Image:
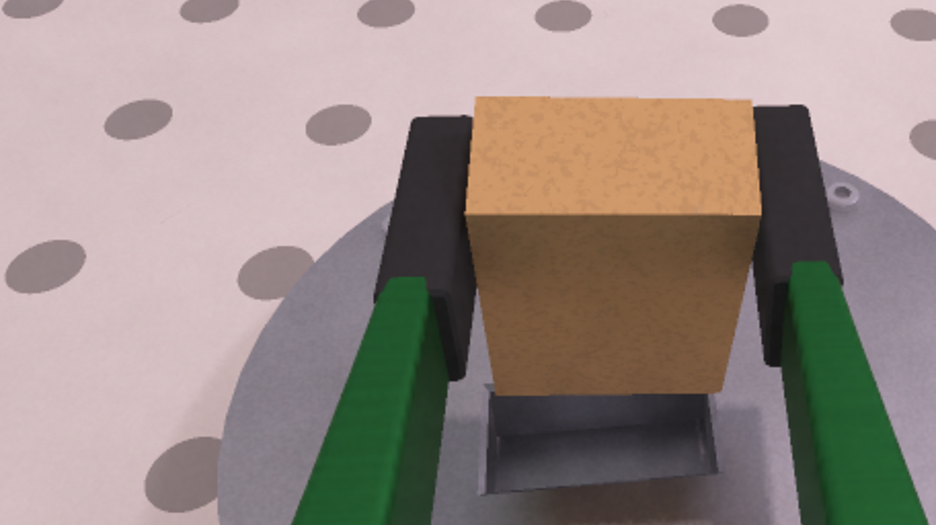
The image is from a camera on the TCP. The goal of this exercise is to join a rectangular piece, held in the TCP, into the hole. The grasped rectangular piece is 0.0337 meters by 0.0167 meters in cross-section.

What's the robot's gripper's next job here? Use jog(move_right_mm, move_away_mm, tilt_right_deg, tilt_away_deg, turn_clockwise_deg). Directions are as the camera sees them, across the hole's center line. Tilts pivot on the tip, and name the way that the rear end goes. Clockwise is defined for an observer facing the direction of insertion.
jog(-2.4, -3.4, -2, 15, -3)
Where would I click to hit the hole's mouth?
(600, 427)
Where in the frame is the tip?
(609, 343)
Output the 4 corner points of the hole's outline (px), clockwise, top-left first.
(488, 388), (705, 370), (718, 468), (484, 489)
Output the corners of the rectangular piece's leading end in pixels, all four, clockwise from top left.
(502, 295), (715, 294), (721, 393), (495, 395)
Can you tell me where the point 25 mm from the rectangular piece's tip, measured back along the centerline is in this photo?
(612, 264)
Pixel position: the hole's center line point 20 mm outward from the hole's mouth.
(594, 346)
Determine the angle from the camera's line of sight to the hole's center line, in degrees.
36
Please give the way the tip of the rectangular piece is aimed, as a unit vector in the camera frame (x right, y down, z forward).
[-0.08, 0.58, 0.81]
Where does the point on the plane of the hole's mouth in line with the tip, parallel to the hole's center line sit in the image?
(613, 408)
